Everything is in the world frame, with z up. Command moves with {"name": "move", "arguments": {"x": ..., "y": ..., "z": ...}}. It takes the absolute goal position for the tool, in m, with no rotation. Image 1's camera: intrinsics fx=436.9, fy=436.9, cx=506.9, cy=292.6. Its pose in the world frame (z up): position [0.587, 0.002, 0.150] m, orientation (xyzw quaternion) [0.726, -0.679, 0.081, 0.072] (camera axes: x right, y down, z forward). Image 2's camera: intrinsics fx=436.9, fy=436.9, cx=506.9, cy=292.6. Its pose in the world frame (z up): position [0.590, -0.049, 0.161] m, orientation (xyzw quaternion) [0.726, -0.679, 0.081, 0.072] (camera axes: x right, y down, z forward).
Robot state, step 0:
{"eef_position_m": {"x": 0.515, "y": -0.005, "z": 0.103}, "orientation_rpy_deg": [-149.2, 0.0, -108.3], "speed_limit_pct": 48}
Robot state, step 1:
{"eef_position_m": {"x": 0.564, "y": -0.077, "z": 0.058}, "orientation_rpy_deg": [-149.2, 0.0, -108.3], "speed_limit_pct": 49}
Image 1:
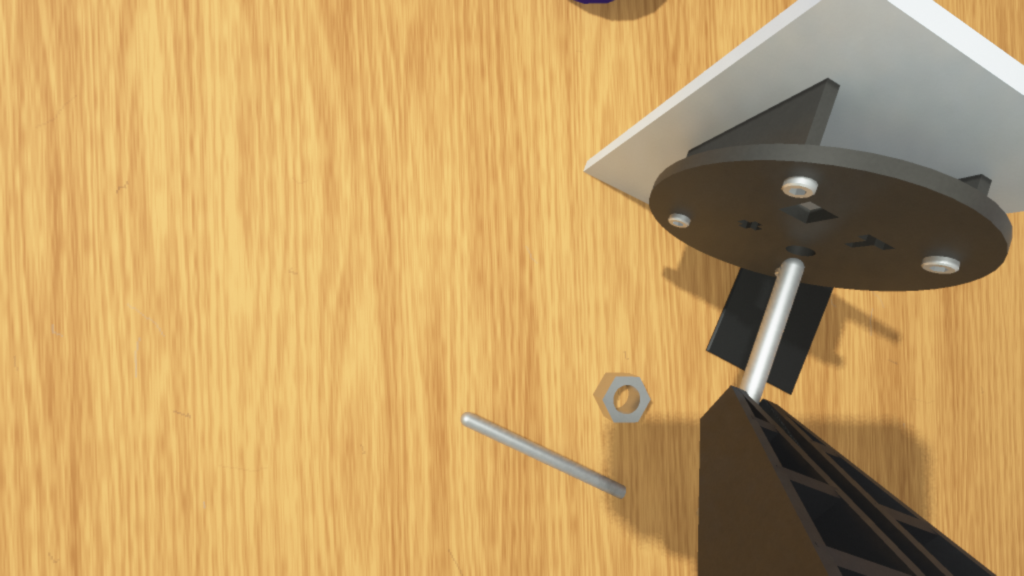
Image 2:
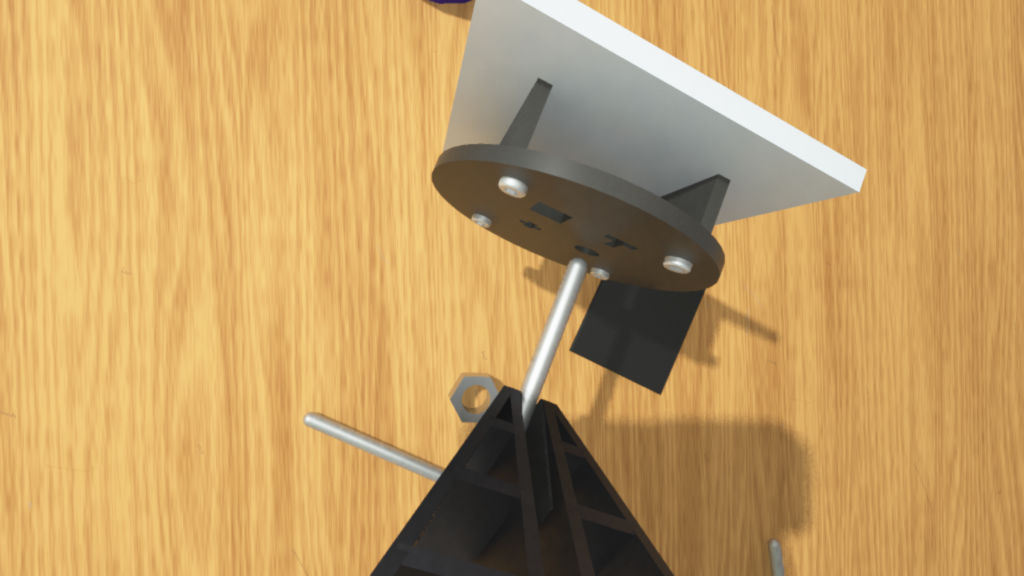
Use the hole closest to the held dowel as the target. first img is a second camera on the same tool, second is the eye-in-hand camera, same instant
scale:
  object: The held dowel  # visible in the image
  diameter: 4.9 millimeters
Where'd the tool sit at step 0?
{"x": 0.515, "y": -0.005, "z": 0.103}
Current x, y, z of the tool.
{"x": 0.564, "y": -0.077, "z": 0.058}
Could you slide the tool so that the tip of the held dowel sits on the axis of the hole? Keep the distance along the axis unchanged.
{"name": "move", "arguments": {"x": 0.564, "y": -0.078, "z": 0.058}}
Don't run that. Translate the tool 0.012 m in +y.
{"name": "move", "arguments": {"x": 0.564, "y": -0.065, "z": 0.058}}
